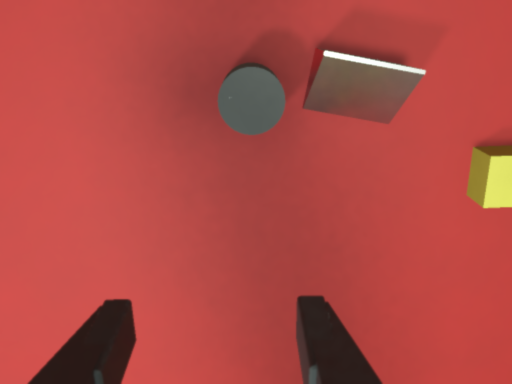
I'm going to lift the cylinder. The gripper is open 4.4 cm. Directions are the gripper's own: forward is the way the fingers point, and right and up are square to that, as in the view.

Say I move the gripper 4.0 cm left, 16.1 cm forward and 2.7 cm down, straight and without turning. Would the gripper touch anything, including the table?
No

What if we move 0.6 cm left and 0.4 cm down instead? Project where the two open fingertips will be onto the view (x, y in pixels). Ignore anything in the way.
[112, 333] and [272, 330]

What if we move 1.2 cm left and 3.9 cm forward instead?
[125, 252] and [250, 250]
